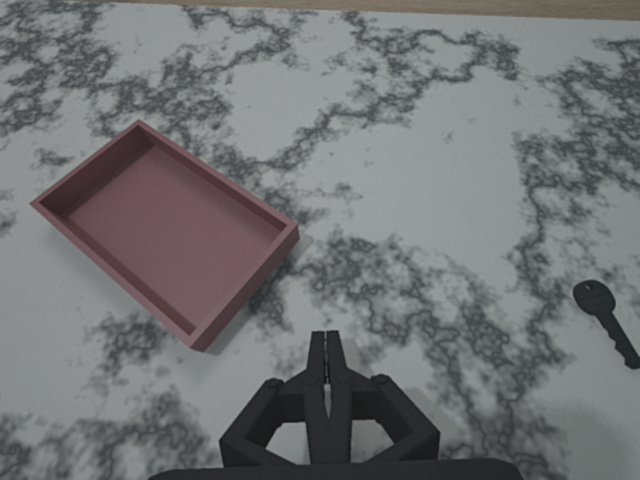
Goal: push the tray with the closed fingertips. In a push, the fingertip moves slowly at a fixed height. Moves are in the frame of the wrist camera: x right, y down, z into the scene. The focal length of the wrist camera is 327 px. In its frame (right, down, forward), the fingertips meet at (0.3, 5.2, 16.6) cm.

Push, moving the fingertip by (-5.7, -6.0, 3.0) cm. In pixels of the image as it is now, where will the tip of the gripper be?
(230, 226)

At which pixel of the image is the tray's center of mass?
(169, 224)

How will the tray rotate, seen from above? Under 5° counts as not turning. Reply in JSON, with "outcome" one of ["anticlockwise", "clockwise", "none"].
{"outcome": "anticlockwise"}

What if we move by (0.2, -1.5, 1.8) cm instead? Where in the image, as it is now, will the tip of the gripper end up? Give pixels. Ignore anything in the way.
(328, 306)
